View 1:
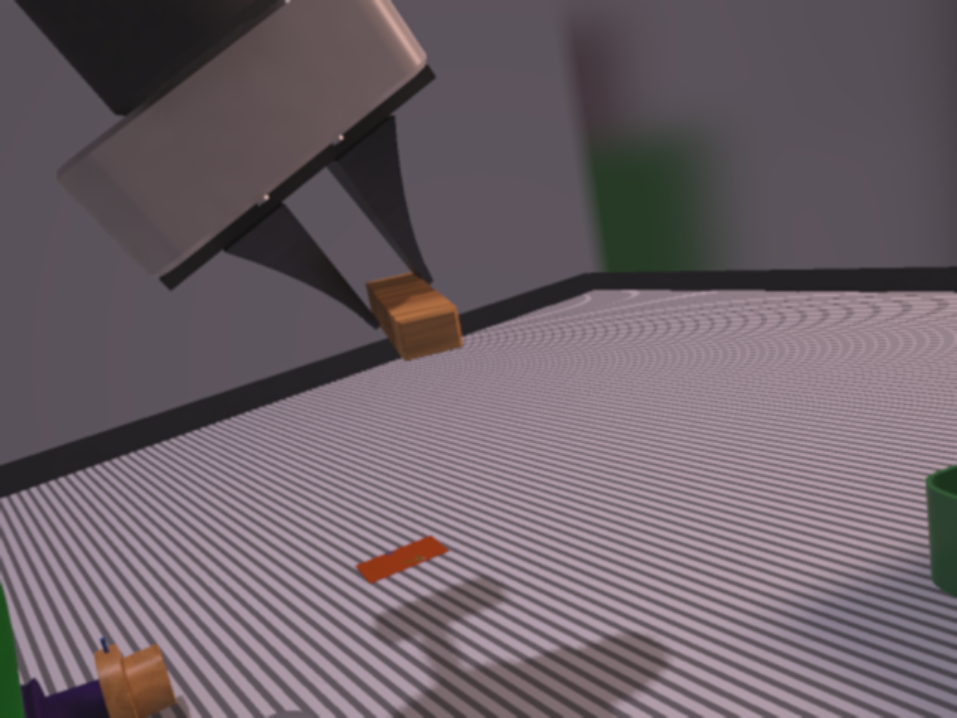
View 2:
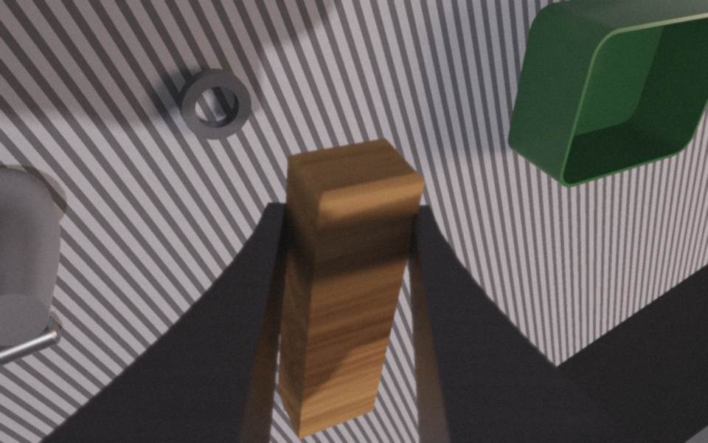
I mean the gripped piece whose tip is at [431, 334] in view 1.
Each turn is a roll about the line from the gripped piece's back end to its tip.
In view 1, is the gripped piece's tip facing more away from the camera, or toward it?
toward
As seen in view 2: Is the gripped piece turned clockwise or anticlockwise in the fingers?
anticlockwise
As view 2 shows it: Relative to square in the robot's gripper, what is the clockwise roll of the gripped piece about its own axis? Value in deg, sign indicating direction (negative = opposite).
-26.5
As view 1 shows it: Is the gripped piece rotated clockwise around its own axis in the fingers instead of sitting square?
yes
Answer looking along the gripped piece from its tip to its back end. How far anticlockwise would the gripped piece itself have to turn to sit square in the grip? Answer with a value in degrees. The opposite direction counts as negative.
26.5
